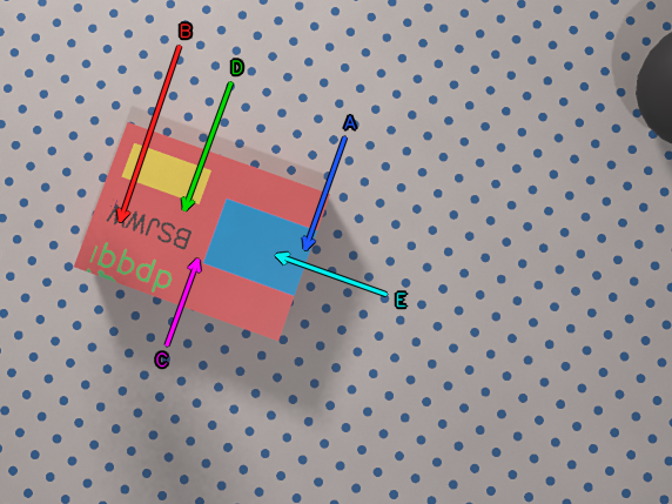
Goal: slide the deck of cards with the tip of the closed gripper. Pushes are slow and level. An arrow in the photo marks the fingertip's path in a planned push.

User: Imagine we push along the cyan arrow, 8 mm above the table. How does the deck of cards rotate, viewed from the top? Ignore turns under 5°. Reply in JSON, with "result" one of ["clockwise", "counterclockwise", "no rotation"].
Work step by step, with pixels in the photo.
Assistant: The push goes from (385, 294) to (277, 255).
In the photo, it goes mostly left.
The center of mass is at (205, 229).
The push's line passes through the center of mass.
Pushing left, through the center of mass, slides it with almost no turn.
Answer: {"result": "no rotation"}
